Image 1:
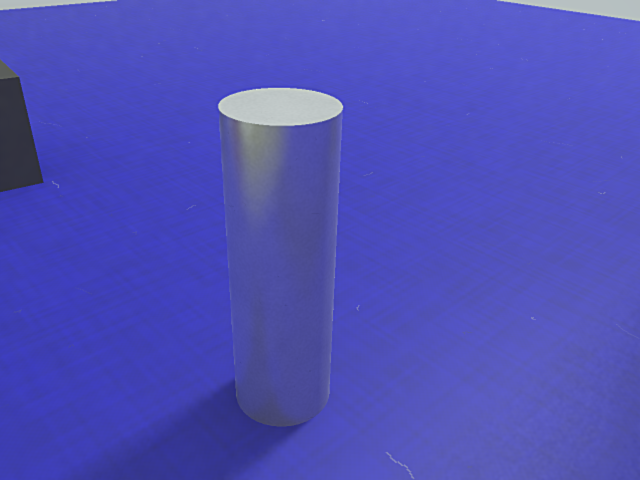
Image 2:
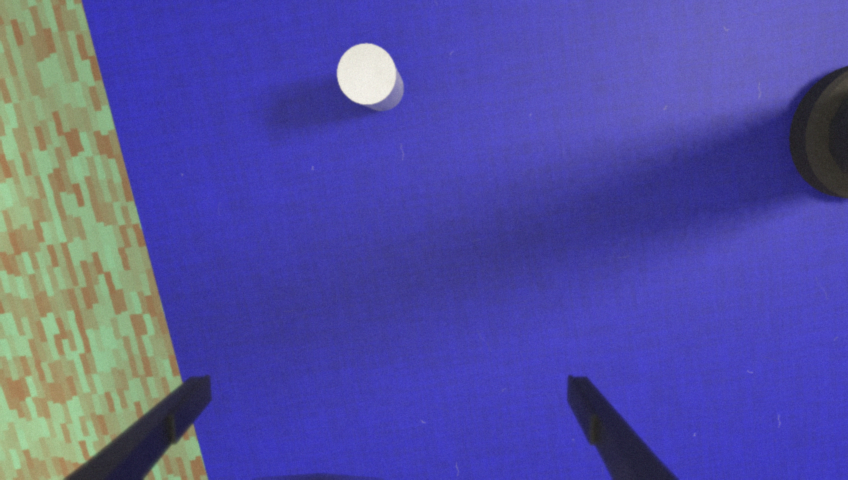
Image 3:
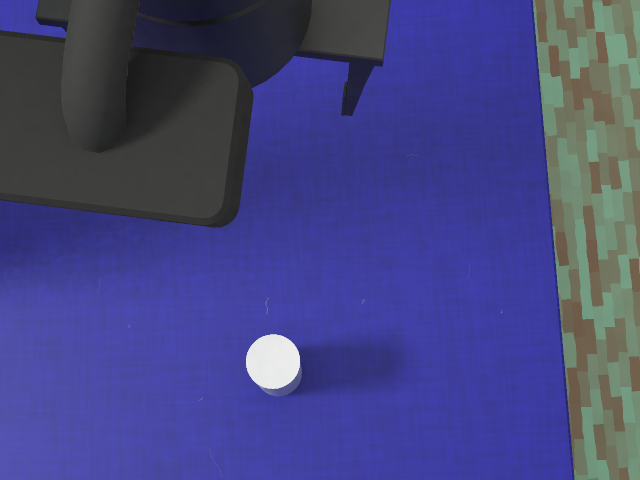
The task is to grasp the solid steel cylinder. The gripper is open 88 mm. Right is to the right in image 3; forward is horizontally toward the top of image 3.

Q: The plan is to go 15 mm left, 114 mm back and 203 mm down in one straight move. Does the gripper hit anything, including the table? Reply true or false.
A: false
